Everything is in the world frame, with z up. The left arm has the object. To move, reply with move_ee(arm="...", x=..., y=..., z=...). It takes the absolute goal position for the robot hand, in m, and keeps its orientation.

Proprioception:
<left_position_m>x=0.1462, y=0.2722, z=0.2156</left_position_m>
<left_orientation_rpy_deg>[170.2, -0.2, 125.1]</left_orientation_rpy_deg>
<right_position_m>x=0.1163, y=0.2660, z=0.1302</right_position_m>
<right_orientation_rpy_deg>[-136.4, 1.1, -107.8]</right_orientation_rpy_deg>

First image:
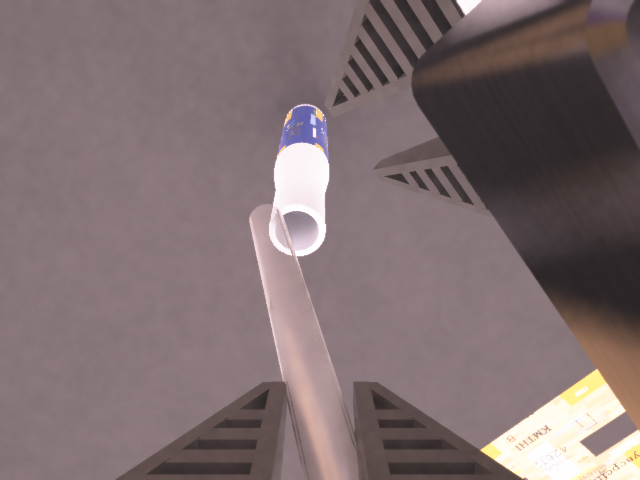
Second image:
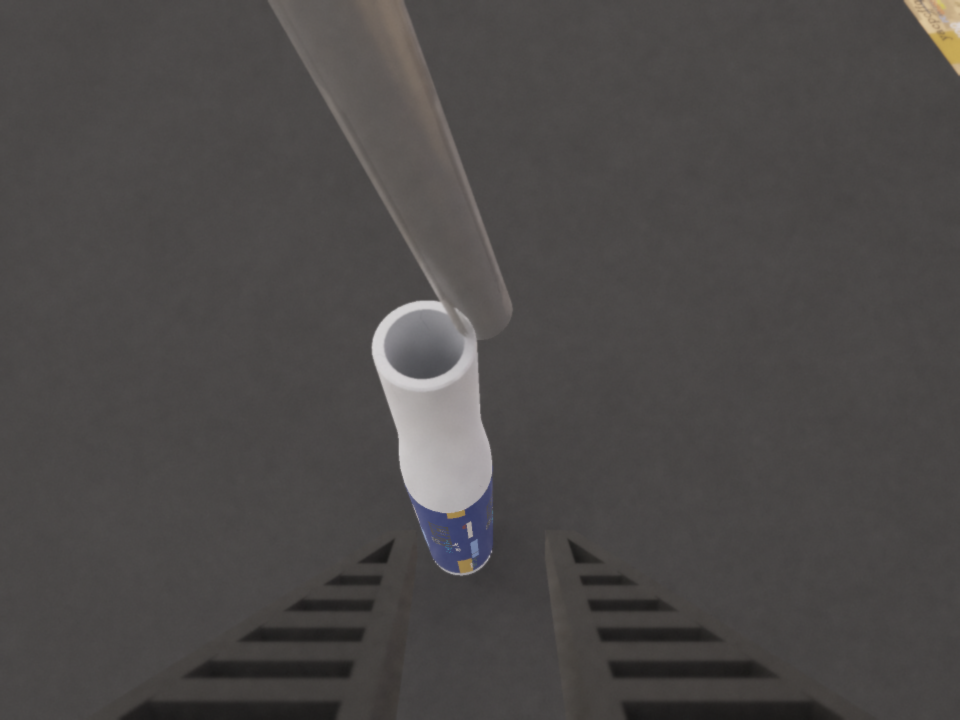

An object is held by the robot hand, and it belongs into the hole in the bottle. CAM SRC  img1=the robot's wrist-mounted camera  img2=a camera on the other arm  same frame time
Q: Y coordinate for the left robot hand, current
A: 0.2722
